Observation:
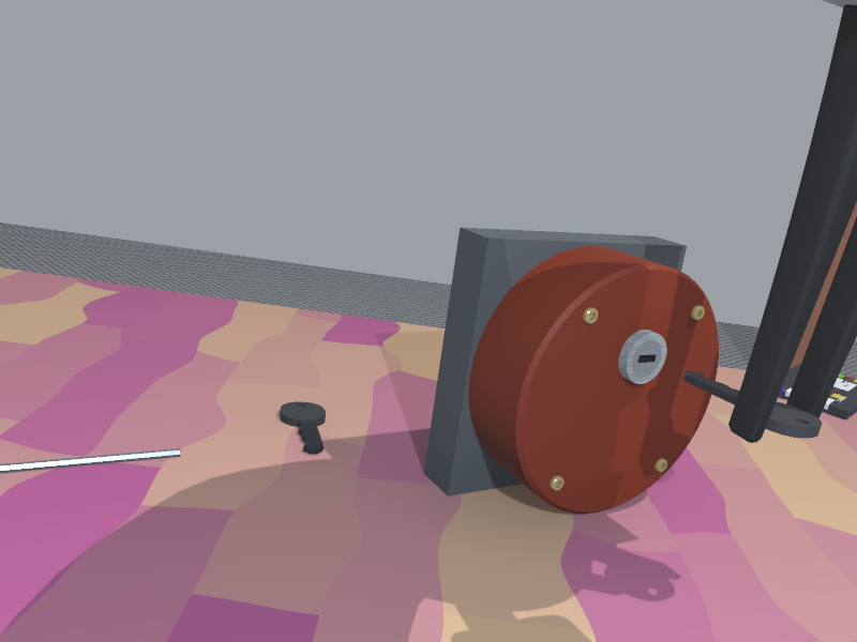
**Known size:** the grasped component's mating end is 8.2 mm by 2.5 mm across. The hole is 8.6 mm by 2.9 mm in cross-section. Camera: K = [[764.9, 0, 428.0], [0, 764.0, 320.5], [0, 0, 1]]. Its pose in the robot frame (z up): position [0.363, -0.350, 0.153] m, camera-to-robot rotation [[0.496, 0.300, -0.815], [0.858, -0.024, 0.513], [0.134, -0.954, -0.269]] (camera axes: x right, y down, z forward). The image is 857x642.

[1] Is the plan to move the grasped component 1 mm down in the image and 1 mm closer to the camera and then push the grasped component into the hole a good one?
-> Yes. It's already straight, so go ahead.
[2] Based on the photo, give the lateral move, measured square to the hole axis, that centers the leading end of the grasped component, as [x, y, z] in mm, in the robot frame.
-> [0.0, -1.0, -0.6]
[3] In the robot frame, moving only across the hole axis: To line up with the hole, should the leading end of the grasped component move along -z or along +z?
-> -z
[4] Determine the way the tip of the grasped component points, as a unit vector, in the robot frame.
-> [-1.00, 0.00, 0.00]
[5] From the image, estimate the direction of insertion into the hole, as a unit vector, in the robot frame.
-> [-1.00, 0.00, 0.00]
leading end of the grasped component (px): (686, 374)
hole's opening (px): (646, 358)
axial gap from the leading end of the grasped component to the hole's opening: 17 mm
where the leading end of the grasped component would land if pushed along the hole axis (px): (649, 356)
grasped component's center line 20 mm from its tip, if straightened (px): (735, 396)
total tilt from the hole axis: 0°
